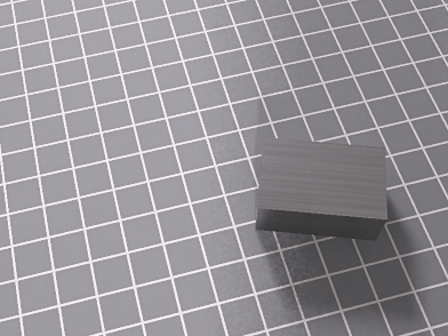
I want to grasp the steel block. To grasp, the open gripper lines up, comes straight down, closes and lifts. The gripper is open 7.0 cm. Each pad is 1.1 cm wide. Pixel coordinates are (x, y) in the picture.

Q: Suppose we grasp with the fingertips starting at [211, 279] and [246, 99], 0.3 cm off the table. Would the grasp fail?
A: Yes.
